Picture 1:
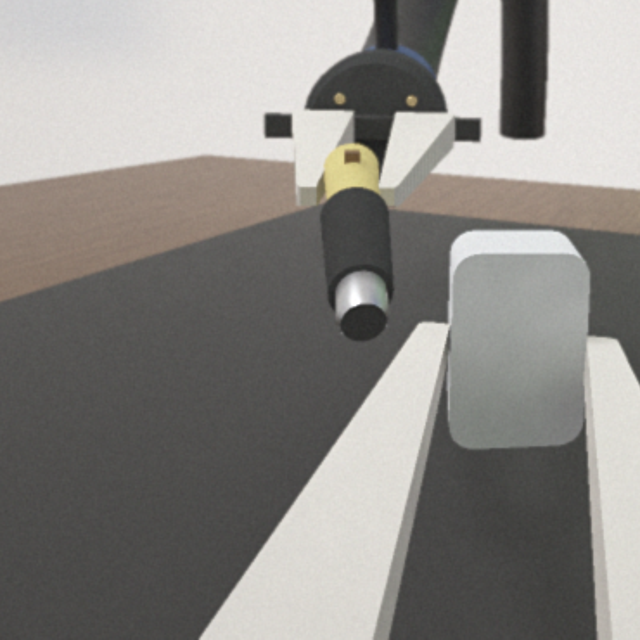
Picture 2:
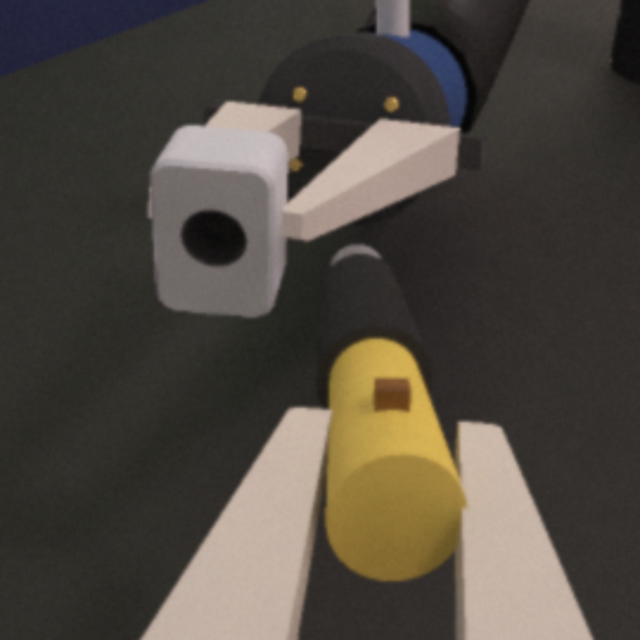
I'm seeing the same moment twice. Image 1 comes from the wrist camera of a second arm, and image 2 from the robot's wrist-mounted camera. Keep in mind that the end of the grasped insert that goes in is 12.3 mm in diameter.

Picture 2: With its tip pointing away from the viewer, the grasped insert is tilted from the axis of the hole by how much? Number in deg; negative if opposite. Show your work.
Tip at (355,267)
50 mm back along its center line: (373,372)
If it were straight, that would be at (328,426)
The difference has a component of 56.7 px toward the viewer
At about 4.43 px/mm, that's 56.7 / 4.43 = 12.8 mm
Its rear end leans asin(12.8 / 50) = 15° that way, so its tip points away from the viewer
So: +15
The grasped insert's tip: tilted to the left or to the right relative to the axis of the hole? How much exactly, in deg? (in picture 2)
5 degrees left
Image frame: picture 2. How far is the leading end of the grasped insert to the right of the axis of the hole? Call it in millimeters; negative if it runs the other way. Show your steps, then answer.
Tip at (355,267), hole at (213,238)
Gap along the axis ≈ 2.1 mm
Pushed straight in, it lands at (356,262)
Its miss has a component of 143.6 px to the right
Scale that way ≈ 4.36 px/mm
Offset = 143.6 / 4.36 = 32.9 mm
So: +32.9
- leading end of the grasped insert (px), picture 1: (363,322)
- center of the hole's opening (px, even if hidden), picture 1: (508,310)
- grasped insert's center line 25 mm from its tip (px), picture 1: (359,265)
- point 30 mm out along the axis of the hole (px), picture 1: (495,269)
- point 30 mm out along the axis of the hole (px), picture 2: (177,319)
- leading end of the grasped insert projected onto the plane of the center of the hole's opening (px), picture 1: (362,326)
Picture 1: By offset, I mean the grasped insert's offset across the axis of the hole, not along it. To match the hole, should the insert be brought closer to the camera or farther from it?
Closer
